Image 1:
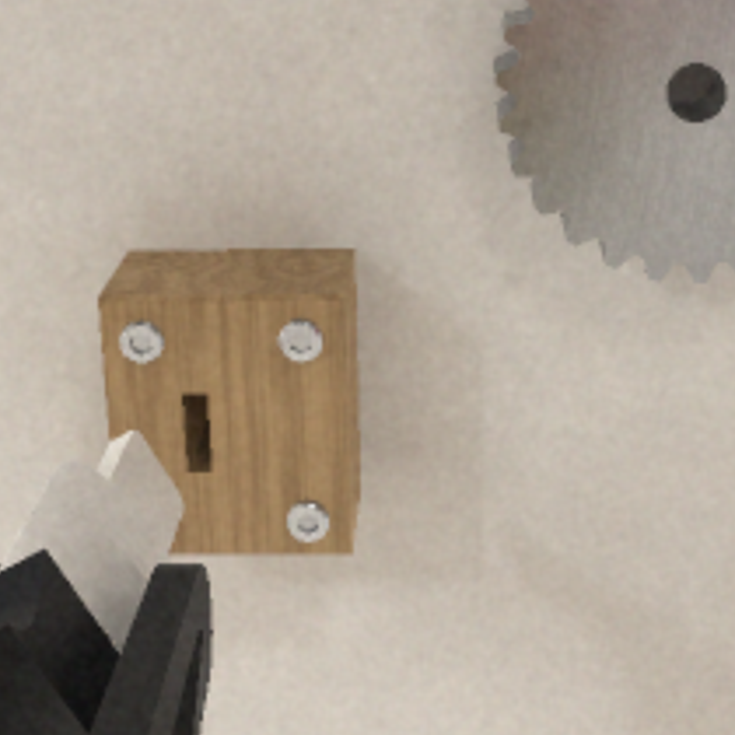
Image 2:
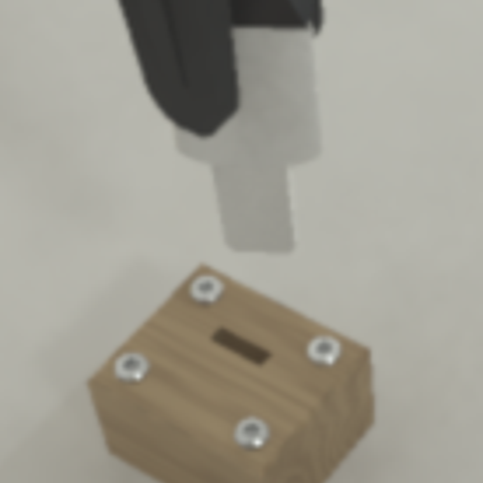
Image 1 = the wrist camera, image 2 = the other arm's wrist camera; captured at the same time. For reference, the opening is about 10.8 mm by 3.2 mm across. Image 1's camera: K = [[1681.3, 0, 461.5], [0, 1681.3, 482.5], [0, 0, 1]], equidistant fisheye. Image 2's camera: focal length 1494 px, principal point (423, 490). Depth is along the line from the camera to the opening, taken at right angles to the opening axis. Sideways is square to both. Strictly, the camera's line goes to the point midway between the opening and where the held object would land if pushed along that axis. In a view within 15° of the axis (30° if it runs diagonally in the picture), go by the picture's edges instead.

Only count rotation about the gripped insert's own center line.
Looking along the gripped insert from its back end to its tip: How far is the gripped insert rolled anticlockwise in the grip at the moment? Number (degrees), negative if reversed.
+29
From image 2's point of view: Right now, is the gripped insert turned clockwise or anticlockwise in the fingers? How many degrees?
Anticlockwise, 29°
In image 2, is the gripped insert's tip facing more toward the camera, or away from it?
Away
